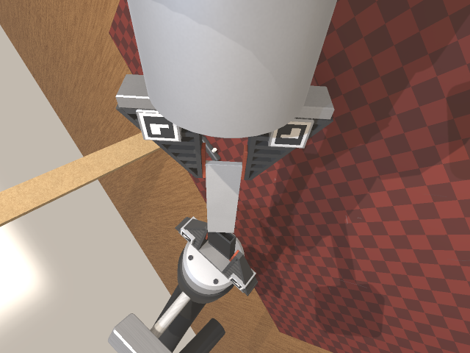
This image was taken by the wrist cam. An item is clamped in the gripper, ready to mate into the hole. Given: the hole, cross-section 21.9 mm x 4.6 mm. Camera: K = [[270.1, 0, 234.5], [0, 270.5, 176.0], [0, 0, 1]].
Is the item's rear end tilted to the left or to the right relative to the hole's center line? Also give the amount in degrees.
right, 1 deg
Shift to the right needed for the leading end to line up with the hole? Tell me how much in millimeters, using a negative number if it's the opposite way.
0.4
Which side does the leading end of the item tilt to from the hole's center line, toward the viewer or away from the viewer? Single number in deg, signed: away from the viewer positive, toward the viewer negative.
-2
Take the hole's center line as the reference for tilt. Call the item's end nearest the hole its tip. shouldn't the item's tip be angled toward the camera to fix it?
no
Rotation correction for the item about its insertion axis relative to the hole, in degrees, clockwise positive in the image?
+38
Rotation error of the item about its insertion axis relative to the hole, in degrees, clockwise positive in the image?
-38
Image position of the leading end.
(220, 230)
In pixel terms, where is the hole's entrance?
(221, 230)
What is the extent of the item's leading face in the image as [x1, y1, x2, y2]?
[207, 228, 233, 233]
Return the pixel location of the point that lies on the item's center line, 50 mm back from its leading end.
(222, 194)
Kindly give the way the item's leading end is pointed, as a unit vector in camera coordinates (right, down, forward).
[-0.06, 0.62, 0.78]
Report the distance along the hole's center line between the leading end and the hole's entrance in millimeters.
1.0 mm
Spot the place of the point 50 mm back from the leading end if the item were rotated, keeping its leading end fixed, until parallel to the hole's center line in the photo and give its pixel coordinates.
(220, 196)
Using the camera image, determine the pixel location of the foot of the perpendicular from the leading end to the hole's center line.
(221, 230)
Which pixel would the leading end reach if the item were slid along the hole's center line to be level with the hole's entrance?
(220, 231)
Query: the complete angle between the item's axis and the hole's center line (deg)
3 deg
